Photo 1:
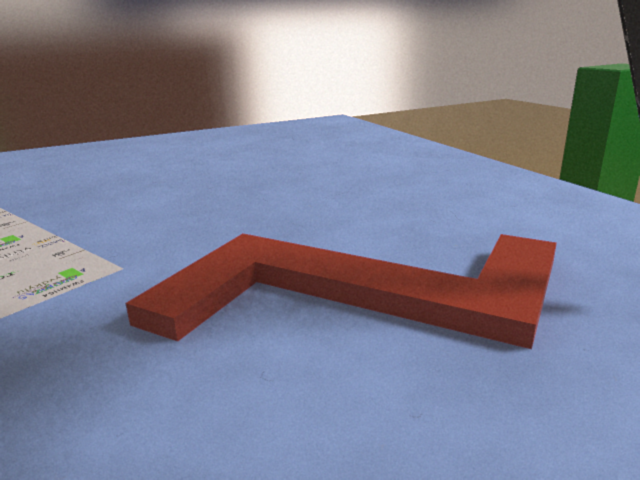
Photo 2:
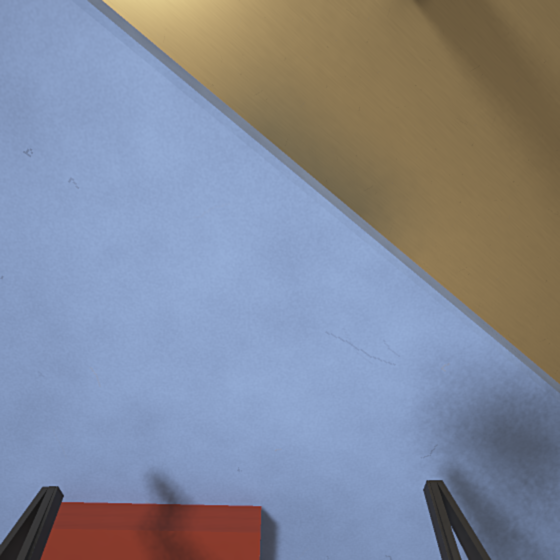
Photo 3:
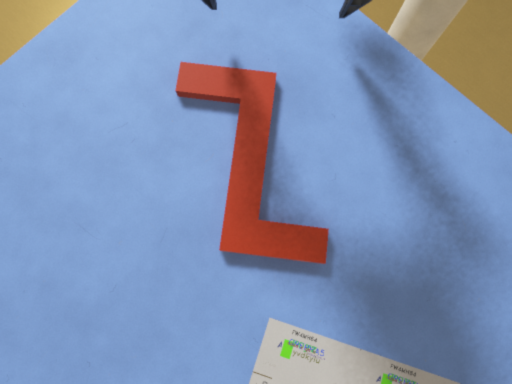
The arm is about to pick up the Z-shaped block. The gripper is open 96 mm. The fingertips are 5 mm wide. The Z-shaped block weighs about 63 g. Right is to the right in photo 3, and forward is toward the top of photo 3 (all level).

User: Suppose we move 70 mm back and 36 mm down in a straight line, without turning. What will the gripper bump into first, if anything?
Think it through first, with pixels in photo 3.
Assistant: Path of the gripper's tip: (277, 11) to (276, 112)
Height above the table: 30 mm to -6 mm
After 43 mm, a finger hits the Z-shaped block at (214, 66).
Answer: The Z-shaped block
